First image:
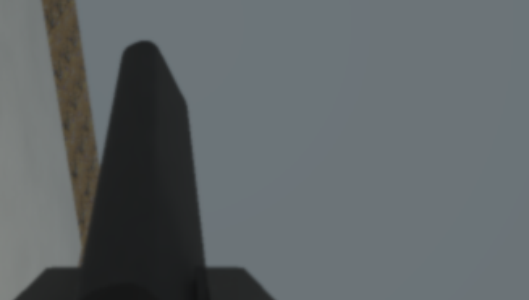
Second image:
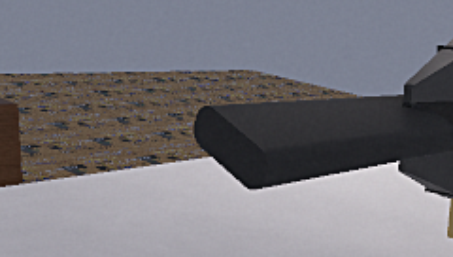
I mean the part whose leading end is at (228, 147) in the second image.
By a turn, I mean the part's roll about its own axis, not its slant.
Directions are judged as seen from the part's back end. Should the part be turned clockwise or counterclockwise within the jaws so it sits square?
clockwise
